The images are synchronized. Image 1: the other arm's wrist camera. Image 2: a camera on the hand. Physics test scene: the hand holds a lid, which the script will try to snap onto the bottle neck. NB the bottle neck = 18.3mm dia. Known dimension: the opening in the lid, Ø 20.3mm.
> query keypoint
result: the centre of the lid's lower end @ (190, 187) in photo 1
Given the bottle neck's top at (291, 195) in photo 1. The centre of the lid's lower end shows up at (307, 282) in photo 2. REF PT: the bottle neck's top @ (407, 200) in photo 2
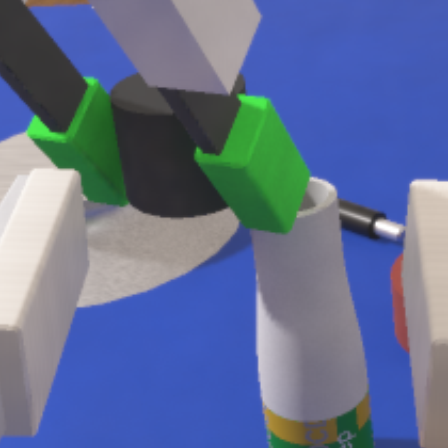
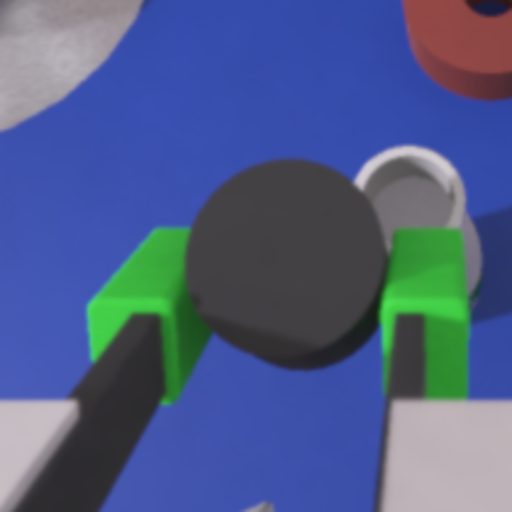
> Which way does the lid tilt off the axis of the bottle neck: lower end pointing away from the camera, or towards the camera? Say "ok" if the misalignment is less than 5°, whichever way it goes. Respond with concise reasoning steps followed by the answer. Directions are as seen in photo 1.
If it were straight, the lid would be seen about 65° from end-on
It's seen about 64° from end-on
Its rear end leans 65 - 64 = 1° towards the camera, so its lower end points away from the camera
So: ok

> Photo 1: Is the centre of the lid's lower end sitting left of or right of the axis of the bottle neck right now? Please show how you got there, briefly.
Lower end at (190, 187), bottle neck at (291, 195)
Gap along the axis ≈ 7.1 mm
Pushed straight on, it lands at (196, 220)
Its miss has a component of 97.6 px left
Scale that way ≈ 5.04 px/mm
Offset = 97.6 / 5.04 = 19.4 mm
So: left

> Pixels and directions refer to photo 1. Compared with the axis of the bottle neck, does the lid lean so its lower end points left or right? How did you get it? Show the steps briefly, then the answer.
Lower end at (190, 187)
10 mm back along its center line: (184, 140)
If it were straight, that would be at (182, 140)
The difference has a component of 1.7 px right
At about 5.32 px/mm, that's 1.7 / 5.32 = 0.3 mm
Its rear end leans asin(0.3 / 10) = 2° that way, so its lower end points left
So: left

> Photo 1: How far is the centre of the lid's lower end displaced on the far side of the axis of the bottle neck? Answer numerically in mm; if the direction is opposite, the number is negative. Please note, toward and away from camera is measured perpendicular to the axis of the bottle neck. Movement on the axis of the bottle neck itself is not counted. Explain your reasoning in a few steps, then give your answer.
Photo 1: lower end at (190, 187), bottle neck at (291, 195)
Photo 2: lower end at (307, 282), bottle neck at (407, 200)
Let g be the gap along the axis, d the offset away from photo 1's camera, and s the offset to the right in photo 1
s ≈ -19.4 mm
In photo 1 it looks 3.8 mm out along the axis: 0.9 g + 0.44 d + 0.02 s = 3.8
In photo 2 it looks -7.6 mm out along the axis: 0.28 g + 0.93 d + 0.26 s = -7.6
Solving: g = 7.0 mm, d = -4.9 mm
So: -4.9

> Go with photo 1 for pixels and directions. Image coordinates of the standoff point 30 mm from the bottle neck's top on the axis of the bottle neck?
(274, 53)

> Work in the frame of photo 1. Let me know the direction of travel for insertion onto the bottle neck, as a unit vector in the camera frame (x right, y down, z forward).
[0.11, 0.88, 0.46]

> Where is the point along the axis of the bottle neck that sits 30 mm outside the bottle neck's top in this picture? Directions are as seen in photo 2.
(390, 137)

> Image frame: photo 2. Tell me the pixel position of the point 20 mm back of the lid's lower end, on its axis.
(285, 255)

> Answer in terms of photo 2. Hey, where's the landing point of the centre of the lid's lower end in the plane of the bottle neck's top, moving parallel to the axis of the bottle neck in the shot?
(315, 291)
